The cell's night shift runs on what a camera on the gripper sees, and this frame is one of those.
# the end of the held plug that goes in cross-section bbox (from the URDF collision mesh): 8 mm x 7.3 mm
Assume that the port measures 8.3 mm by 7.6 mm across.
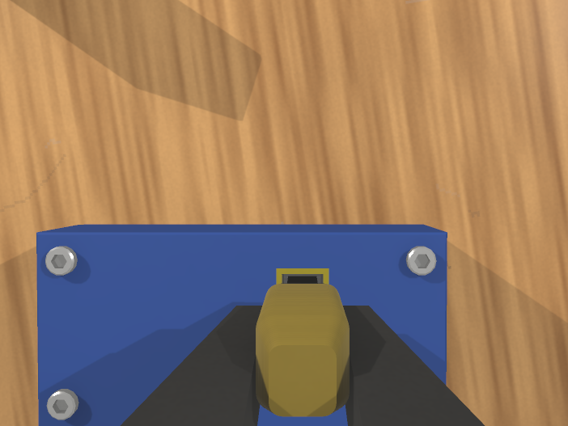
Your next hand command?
It's lined up and straight, so slide it straight in.

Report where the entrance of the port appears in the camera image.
[302, 292]

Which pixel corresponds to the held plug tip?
[302, 303]

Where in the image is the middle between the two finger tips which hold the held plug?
[302, 330]

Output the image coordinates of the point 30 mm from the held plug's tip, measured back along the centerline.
[302, 363]

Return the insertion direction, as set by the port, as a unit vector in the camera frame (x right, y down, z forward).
[0.00, -0.02, 1.00]

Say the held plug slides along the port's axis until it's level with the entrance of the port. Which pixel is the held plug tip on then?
[302, 292]
